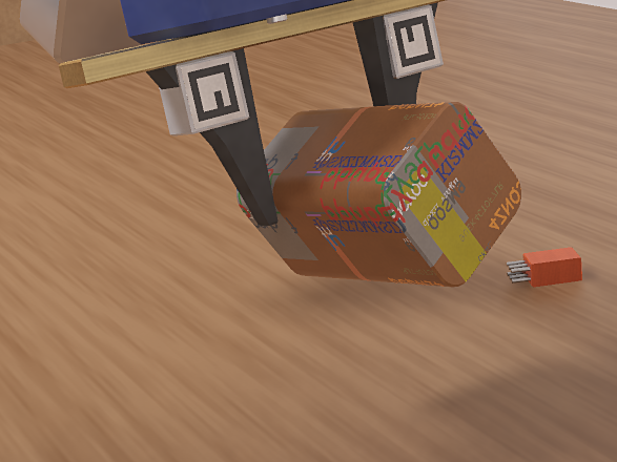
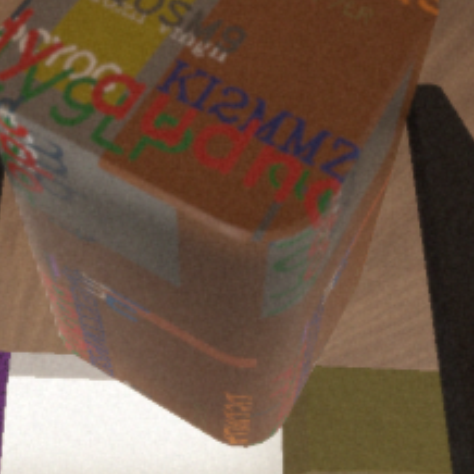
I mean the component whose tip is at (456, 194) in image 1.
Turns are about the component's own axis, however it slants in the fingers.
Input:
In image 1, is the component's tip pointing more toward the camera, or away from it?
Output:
toward
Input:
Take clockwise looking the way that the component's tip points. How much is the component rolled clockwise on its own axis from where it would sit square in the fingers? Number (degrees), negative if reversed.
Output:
30.5
